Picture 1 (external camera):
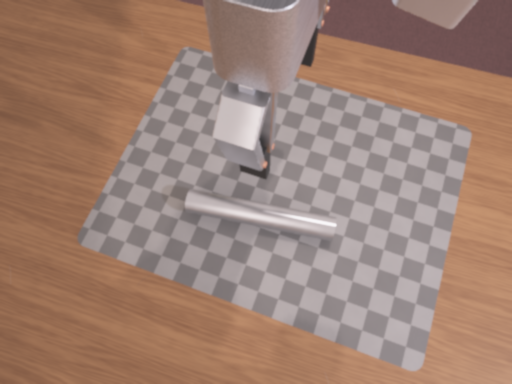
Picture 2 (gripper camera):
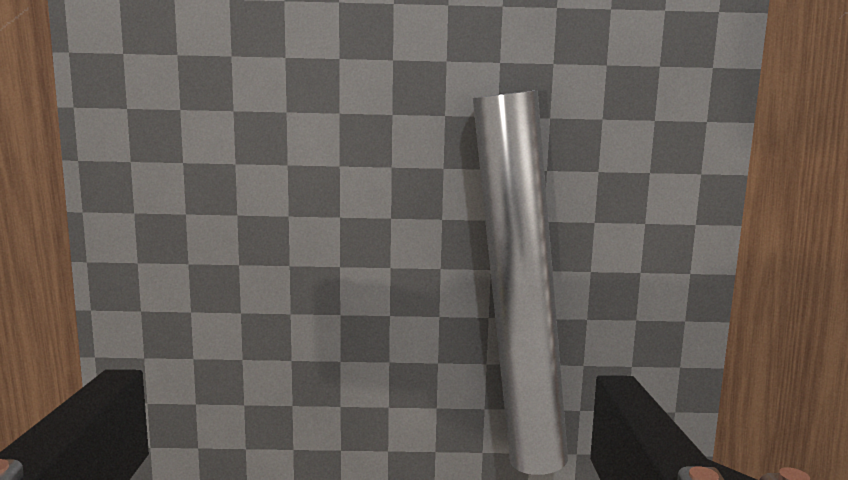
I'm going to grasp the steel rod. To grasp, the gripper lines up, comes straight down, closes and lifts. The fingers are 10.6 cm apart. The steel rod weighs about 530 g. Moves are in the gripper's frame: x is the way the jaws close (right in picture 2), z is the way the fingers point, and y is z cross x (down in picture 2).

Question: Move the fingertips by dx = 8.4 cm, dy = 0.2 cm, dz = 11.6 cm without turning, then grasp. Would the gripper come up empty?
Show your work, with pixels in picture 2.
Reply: Open fingertips: (466, 288) and (725, 291)
Their height above the table: 0.4 cm
Way in: clear.
The fingers overlap it by 2.0 cm from their tips.
Width at the pads: 2.5 cm
Once gripped, the pads press on it head-on.
Weight: about 530 g
Center of mass: (522, 287), 0.3 cm horizontally from the middle of where it's gripped
The pads can hold that.
Answer: No.
